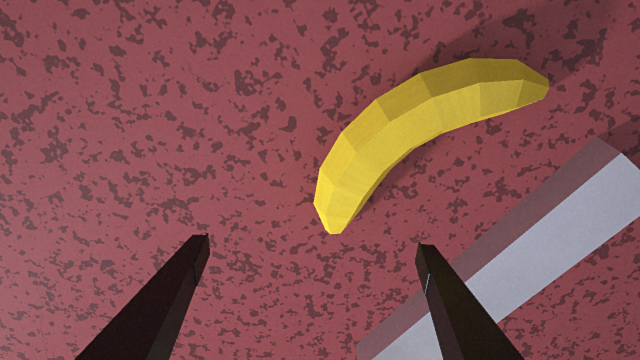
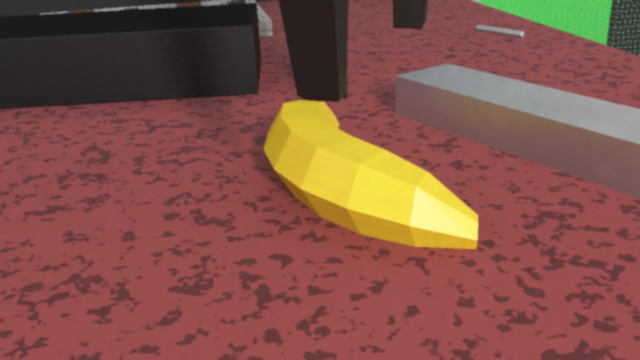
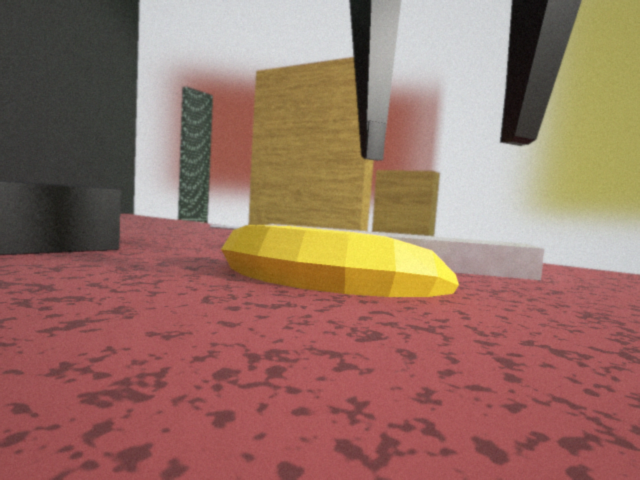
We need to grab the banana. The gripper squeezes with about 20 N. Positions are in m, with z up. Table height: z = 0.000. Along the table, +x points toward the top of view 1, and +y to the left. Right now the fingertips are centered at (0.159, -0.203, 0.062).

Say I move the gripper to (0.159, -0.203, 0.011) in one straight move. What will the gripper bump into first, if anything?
Nothing

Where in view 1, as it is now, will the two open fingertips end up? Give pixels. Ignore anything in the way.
(235, 181) and (396, 188)

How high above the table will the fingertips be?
0.011 m

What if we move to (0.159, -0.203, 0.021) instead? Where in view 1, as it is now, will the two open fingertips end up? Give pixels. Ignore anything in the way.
(230, 191) and (399, 199)

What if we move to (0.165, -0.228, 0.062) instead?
(271, 231) and (481, 240)
